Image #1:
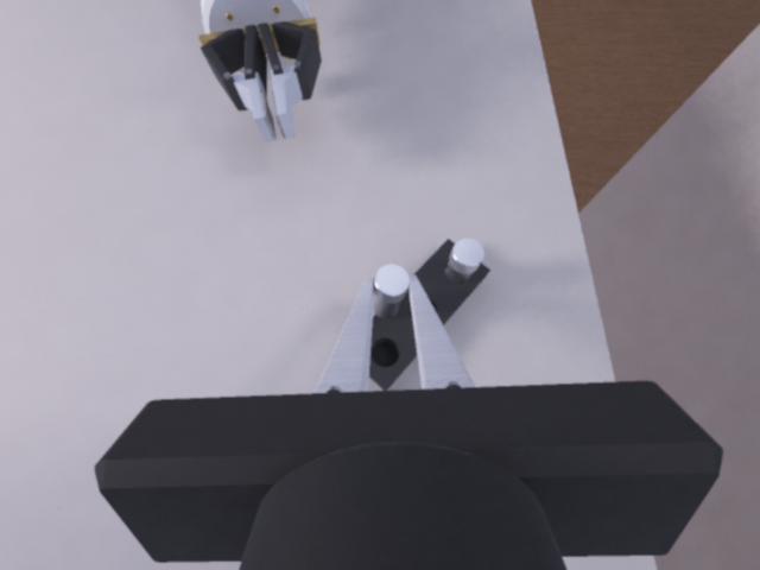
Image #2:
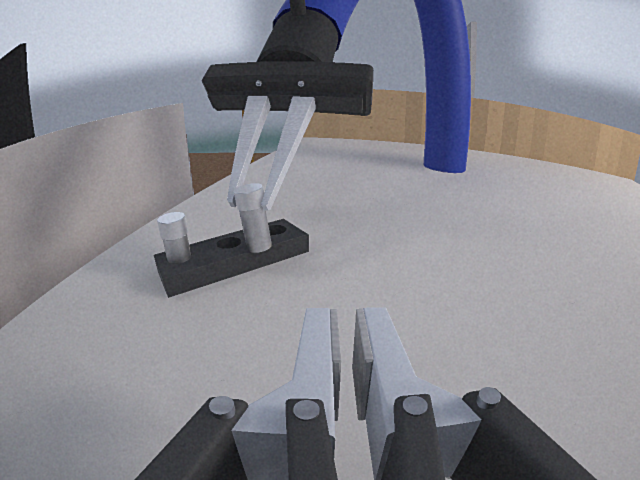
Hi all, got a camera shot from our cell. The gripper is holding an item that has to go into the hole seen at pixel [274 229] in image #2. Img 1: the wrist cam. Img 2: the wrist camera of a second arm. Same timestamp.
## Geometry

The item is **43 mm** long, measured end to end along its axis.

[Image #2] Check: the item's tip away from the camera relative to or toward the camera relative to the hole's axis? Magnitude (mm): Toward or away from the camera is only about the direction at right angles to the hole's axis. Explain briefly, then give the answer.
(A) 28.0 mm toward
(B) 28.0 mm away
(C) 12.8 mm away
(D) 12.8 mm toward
Tip at (259, 246), hole at (274, 229)
Gap along the axis ≈ 0.9 mm
Pushed straight in, it lands at (259, 247)
Its miss has a component of 16.5 px toward the camera
Scale that way ≈ 0.59 px/mm
Offset = 16.5 / 0.59 = 28.0 mm
So: A

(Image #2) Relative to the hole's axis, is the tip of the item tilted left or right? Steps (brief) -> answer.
Tip at (259, 246)
30 mm back along its center line: (251, 206)
If it were straight, that would be at (255, 205)
The difference has a component of 4.1 px left
At about 1.51 px/mm, that's 4.1 / 1.51 = 2.7 mm
Its rear end leans asin(2.7 / 30) = 5° that way, so its tip points right
So: Right
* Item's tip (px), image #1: (385, 306)
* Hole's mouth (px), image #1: (385, 352)
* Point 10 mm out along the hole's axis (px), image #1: (385, 349)
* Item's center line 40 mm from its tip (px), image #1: (391, 281)
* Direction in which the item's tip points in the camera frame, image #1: [-0.07, 0.41, 0.91]
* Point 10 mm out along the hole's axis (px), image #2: (273, 217)
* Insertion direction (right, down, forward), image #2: [0.01, 0.90, 0.44]
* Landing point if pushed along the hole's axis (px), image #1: (385, 306)

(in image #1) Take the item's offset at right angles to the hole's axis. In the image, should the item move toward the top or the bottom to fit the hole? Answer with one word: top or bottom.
bottom

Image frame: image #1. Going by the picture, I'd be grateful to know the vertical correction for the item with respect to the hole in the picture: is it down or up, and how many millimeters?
Down, 30.5 mm
